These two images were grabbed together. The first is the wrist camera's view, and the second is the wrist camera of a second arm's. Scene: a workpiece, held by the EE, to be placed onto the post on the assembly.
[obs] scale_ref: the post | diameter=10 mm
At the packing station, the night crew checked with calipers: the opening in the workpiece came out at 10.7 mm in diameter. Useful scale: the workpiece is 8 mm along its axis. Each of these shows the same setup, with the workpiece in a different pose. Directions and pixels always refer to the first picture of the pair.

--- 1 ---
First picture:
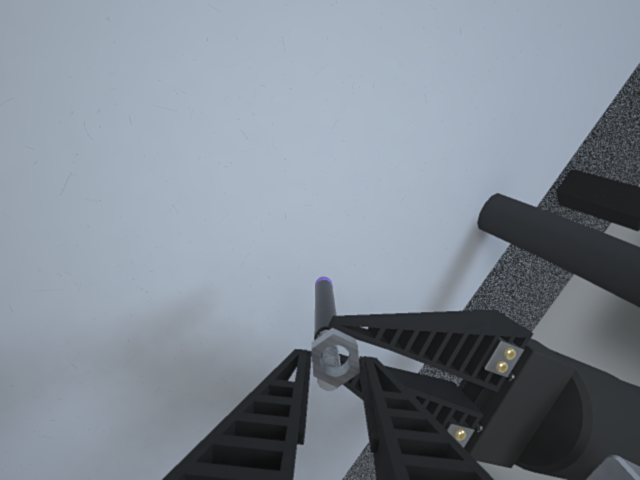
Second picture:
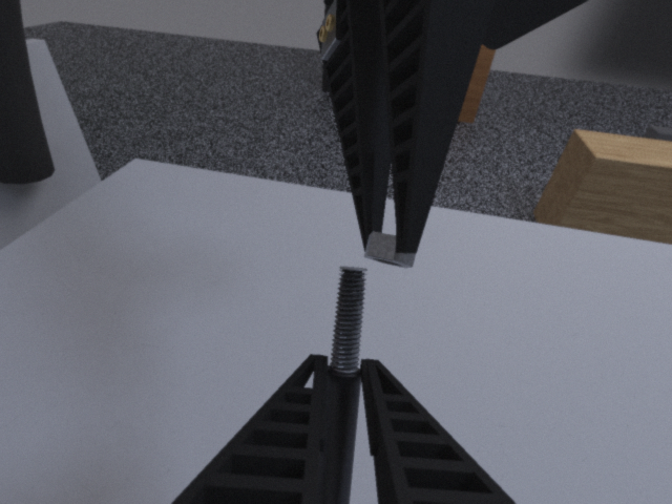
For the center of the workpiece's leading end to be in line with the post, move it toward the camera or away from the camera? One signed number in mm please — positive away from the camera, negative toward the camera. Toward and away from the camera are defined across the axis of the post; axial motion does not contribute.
+12
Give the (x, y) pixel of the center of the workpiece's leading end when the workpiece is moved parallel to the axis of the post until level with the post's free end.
(334,349)

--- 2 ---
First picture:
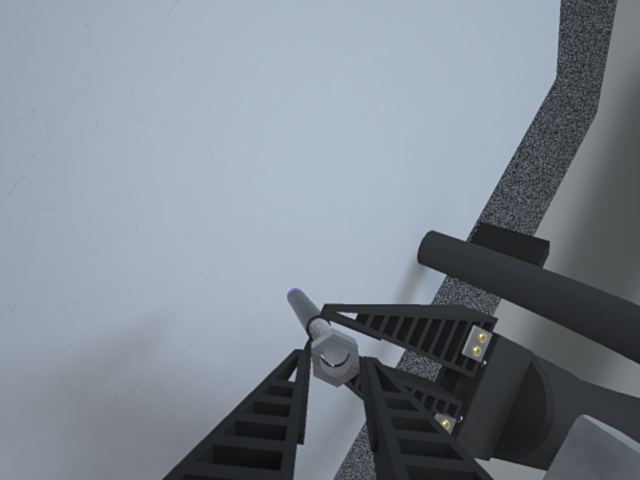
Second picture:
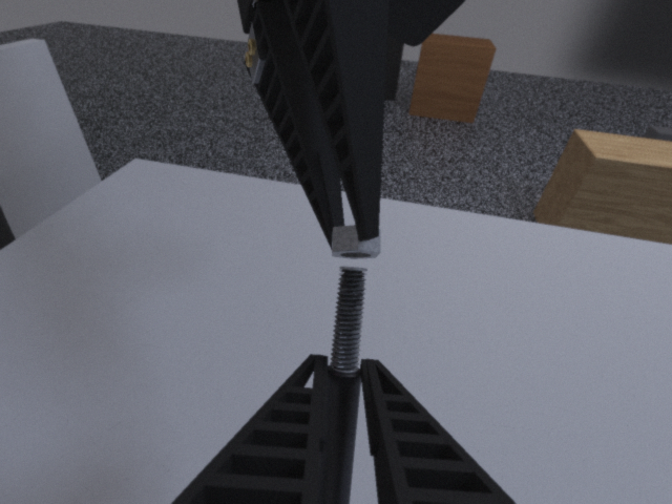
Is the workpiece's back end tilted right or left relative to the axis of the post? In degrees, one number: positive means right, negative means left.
-11.1
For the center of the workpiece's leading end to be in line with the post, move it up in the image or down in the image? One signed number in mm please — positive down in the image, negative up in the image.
+1
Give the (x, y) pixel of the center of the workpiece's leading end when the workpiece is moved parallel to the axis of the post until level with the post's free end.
(331,349)
